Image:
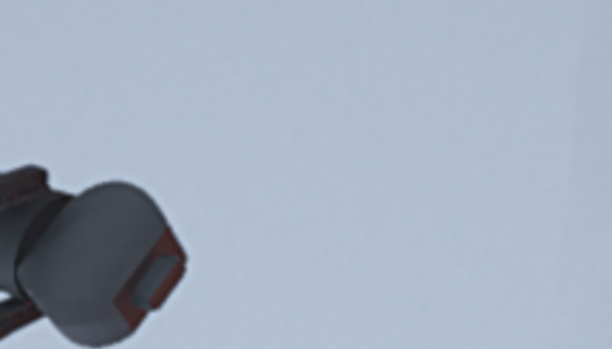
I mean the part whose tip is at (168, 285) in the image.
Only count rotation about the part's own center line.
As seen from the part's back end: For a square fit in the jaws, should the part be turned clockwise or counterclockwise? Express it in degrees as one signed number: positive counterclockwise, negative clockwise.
32
